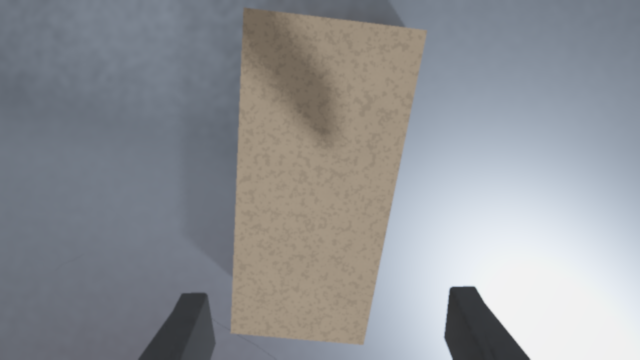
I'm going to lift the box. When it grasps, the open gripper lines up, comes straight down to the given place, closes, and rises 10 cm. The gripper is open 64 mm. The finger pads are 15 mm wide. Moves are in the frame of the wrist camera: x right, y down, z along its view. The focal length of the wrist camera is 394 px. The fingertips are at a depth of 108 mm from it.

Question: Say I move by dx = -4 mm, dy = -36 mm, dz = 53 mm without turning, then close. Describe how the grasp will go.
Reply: It's held firmly, and lifts cleanly.

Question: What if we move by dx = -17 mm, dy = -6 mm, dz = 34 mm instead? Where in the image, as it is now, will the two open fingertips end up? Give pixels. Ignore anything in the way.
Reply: [191, 270] and [368, 265]

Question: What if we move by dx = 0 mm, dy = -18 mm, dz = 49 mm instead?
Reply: [245, 230] and [406, 226]
